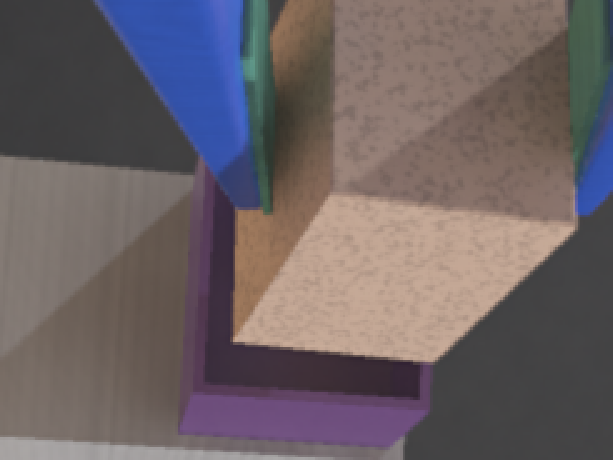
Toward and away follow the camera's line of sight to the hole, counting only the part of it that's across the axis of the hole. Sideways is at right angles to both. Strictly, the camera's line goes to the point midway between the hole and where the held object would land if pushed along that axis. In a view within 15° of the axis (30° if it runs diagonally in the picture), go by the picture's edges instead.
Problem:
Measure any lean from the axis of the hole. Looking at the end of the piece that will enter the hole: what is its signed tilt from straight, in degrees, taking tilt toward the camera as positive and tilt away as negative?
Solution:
7°
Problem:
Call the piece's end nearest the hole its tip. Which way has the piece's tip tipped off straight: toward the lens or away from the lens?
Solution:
Toward the lens, by 7°.
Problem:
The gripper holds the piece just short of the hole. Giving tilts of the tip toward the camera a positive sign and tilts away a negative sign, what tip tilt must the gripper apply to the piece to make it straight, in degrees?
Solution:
-7°
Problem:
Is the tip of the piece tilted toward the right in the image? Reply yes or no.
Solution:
no
